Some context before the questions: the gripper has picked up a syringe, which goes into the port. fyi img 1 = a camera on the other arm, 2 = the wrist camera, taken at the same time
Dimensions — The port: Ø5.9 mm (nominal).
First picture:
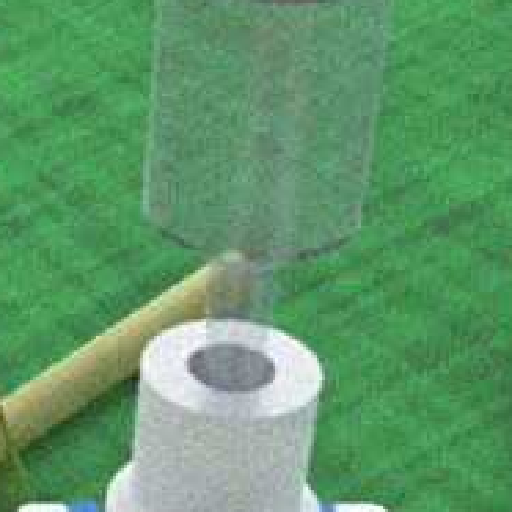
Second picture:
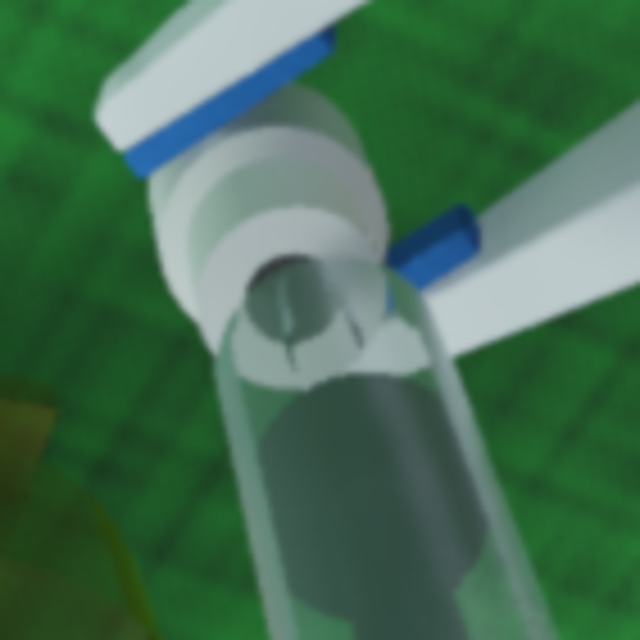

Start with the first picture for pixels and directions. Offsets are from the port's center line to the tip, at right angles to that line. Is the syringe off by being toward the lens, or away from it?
Toward the lens, 1 mm.

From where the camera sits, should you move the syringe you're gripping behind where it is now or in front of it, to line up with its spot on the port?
Behind
